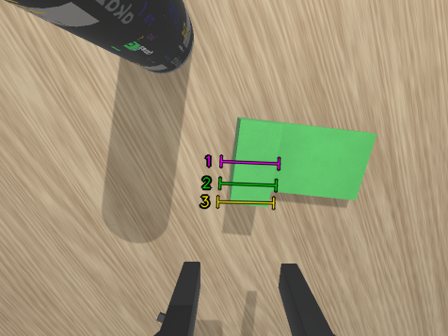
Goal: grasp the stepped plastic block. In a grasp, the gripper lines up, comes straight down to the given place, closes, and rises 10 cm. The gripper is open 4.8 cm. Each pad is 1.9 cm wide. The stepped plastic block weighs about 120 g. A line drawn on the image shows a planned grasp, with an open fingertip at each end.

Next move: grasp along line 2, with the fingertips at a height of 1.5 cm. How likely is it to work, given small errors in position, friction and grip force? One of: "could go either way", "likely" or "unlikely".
likely
